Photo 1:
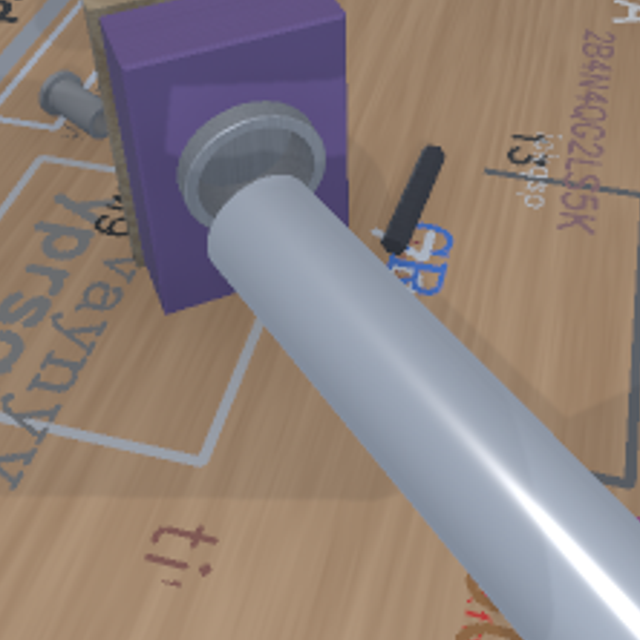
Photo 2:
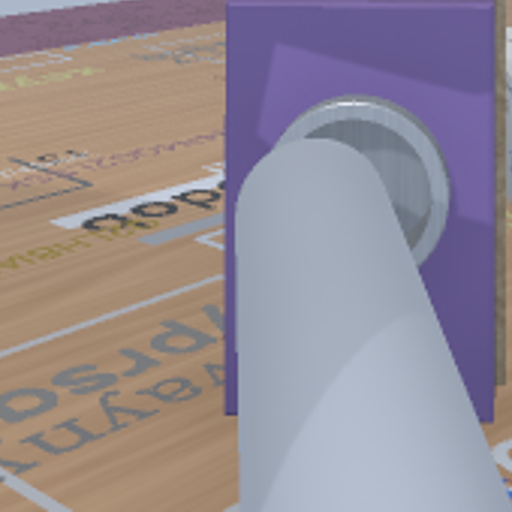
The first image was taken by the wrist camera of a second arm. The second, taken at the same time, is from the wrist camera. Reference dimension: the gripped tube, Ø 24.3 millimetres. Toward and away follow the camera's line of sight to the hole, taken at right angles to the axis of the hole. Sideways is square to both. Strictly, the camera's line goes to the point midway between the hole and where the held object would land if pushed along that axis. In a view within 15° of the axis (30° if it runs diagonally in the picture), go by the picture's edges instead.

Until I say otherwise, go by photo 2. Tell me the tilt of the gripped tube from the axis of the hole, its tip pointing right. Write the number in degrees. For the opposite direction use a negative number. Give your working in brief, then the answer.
Tip at (312,214)
50 mm back along its center line: (339,348)
If it were straight, that would be at (251,344)
The difference has a component of 82.5 px right
At about 8.36 px/mm, that's 82.5 / 8.36 = 9.9 mm
Its back end leans asin(9.9 / 50) = 11° that way, so its tip points left
Final answer: -11
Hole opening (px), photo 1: (257,177)
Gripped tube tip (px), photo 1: (259,224)
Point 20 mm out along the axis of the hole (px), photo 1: (289,237)
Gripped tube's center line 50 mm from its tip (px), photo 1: (410,391)
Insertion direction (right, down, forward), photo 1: [-0.38, -0.57, 0.73]
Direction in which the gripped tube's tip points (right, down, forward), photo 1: [-0.57, -0.52, 0.64]
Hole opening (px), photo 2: (354,197)
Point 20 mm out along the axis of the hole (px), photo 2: (339,235)
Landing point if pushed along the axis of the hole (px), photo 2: (326,185)
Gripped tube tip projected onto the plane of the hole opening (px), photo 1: (235,177)
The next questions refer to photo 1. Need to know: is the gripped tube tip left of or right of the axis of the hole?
Left
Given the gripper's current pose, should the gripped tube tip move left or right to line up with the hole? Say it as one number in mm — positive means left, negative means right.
-4.1
